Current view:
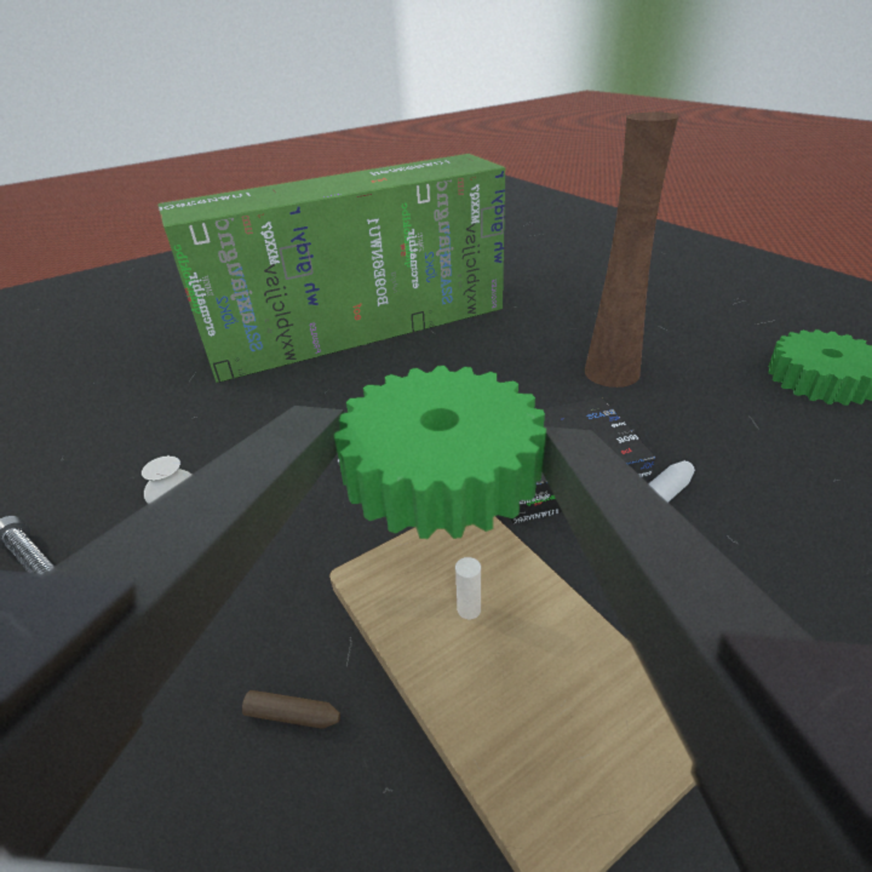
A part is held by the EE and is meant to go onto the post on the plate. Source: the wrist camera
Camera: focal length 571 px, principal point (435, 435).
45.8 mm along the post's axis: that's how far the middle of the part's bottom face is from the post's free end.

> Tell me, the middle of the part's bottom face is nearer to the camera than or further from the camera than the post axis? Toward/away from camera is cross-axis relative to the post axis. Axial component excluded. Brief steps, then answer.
Bottom at (441, 465), post at (468, 567)
Gap along the axis ≈ 45.8 mm
Pushed straight on, it lands at (448, 577)
Its miss has a component of 9.0 px nearer to the camera
Scale that way ≈ 2.53 px/mm
Offset = 9.0 / 2.53 = 3.6 mm
Answer: Nearer

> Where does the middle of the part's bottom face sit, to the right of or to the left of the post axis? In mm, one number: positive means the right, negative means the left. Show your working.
Bottom at (441, 465), post at (468, 567)
Gap along the axis ≈ 45.8 mm
Pushed straight on, it lands at (448, 577)
Its miss has a component of 20.0 px to the left
Scale that way ≈ 3.17 px/mm
Offset = 20.0 / 3.17 = 6.3 mm
Answer: -6.3
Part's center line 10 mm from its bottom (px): (440, 435)
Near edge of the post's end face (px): (468, 577)
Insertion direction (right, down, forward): [0.05, 0.79, 0.61]
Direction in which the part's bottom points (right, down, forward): [0.04, 0.80, 0.61]
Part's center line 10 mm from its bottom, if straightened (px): (440, 435)
